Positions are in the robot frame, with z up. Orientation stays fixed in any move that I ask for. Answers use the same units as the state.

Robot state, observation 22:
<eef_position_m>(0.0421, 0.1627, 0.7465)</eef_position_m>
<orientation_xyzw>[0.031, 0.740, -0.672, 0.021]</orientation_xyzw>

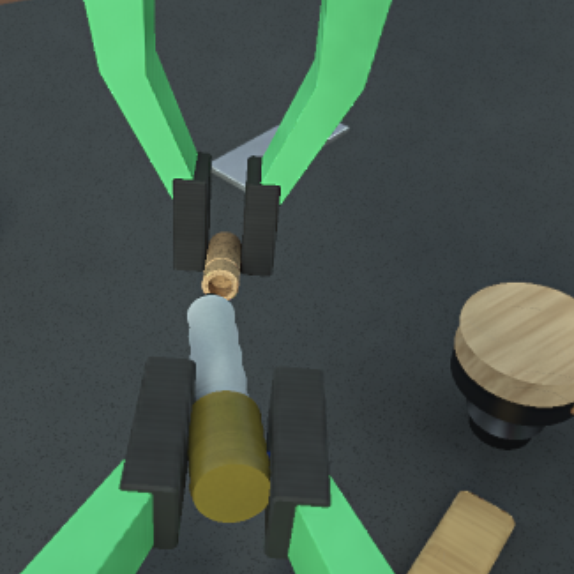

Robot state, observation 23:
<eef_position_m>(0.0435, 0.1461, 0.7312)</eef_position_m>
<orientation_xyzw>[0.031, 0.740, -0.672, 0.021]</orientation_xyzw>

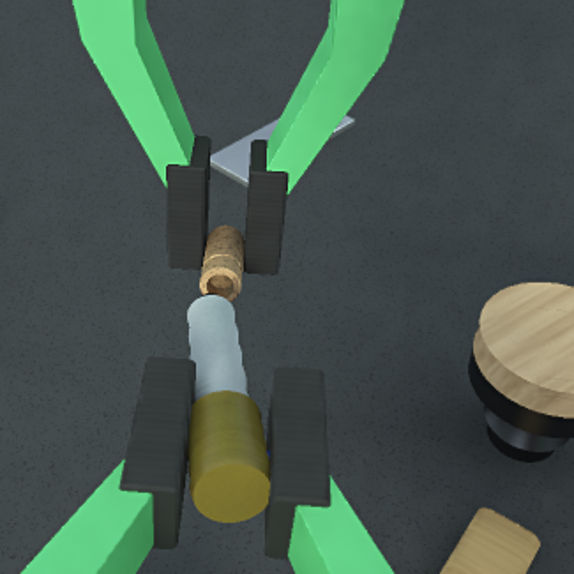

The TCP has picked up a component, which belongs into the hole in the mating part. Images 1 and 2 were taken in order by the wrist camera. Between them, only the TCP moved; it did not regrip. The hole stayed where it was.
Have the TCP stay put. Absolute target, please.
(0.0435, 0.1461, 0.7312)
